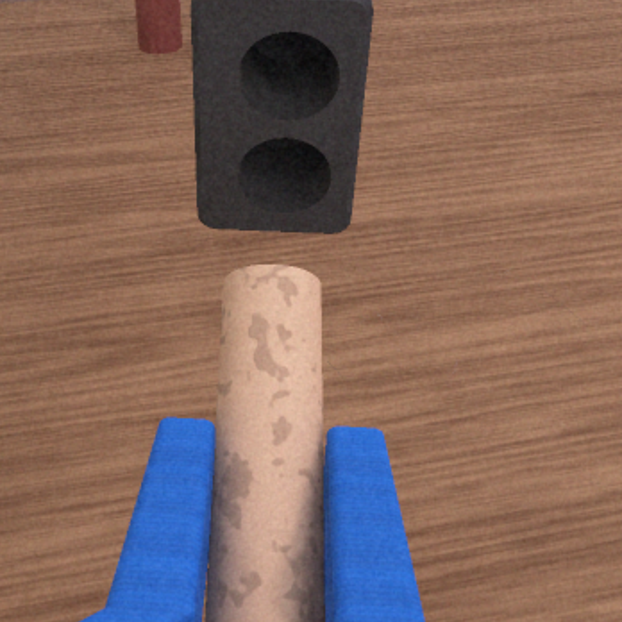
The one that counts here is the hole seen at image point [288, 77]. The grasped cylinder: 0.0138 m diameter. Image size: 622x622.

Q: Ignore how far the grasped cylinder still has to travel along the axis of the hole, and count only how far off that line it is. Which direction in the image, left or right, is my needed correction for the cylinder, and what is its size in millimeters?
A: Right, 1.5 mm
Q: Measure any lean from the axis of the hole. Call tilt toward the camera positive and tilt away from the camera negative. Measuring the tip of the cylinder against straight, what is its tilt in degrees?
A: +22°
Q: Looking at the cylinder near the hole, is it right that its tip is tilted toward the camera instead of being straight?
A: Yes
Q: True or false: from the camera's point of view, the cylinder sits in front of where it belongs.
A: False
